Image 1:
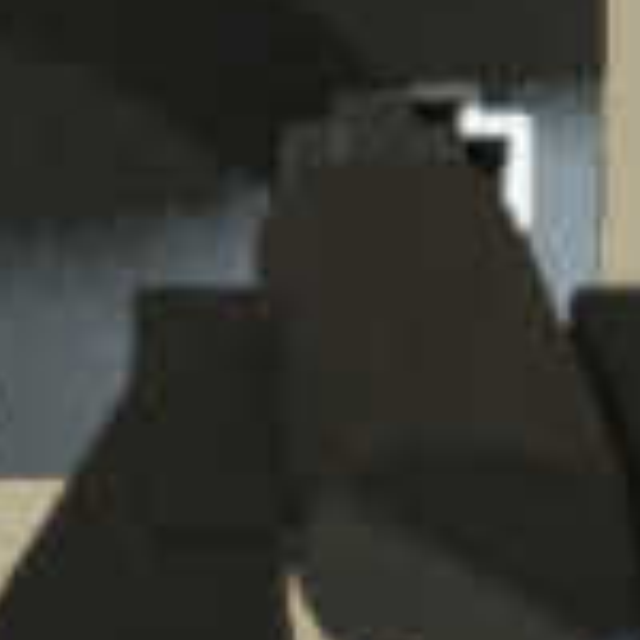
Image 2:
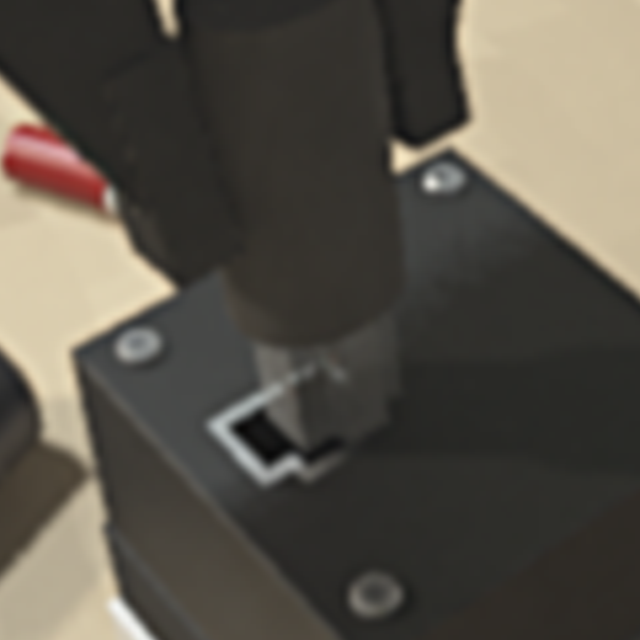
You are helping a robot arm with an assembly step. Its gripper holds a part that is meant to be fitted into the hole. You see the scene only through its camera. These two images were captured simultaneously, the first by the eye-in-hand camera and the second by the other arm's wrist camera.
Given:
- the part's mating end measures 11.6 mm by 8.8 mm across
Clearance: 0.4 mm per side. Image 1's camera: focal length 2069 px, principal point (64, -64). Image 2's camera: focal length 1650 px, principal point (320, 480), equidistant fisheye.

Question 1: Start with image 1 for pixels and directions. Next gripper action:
Swing the part's back end 5° closer to the camera, pivoting on its tip. Move the part 3 mm right and 2 mm farther from the camera. Then slide it straight in.
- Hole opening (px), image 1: (420, 181)
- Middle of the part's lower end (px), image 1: (365, 165)
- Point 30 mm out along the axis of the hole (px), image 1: (465, 348)
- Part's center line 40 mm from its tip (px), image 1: (441, 468)
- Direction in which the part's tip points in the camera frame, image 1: [0.04, -0.28, 0.96]
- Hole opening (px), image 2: (295, 418)
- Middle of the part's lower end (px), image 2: (335, 404)
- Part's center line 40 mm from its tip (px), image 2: (281, 70)
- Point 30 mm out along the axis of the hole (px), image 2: (280, 190)
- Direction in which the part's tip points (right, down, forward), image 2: [0.12, 0.65, 0.75]
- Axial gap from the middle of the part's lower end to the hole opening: 1 mm
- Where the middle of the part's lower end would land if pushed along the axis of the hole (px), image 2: (335, 408)
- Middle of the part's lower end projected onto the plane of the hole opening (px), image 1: (365, 163)
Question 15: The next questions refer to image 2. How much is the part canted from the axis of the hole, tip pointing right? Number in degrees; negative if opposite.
5
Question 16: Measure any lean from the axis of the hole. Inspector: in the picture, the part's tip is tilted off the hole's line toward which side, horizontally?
Right
